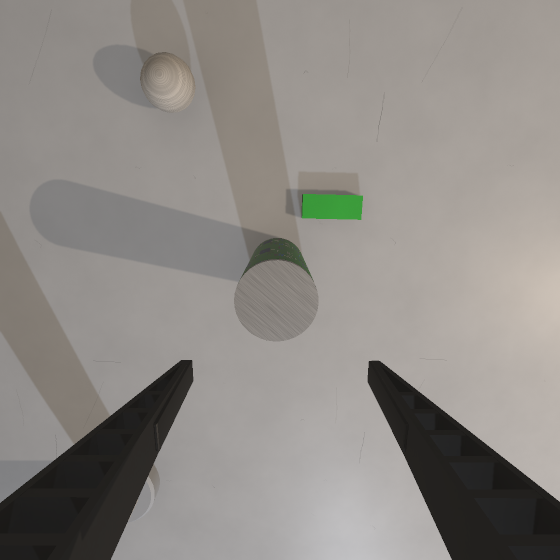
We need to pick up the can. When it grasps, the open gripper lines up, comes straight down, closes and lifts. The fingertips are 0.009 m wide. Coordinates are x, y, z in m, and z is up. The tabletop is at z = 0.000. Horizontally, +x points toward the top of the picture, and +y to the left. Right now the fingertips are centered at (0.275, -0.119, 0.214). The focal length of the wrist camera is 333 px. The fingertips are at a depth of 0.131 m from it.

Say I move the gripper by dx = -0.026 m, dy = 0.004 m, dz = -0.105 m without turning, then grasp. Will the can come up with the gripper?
No

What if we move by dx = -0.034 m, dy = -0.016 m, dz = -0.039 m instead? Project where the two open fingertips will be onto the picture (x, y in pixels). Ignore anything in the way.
(245, 393) and (375, 393)

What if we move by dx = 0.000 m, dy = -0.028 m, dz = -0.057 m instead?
(268, 320) and (391, 320)

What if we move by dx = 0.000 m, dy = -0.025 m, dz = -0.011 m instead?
(258, 358) and (420, 358)

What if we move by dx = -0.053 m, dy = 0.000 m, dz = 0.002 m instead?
(199, 488) and (361, 488)
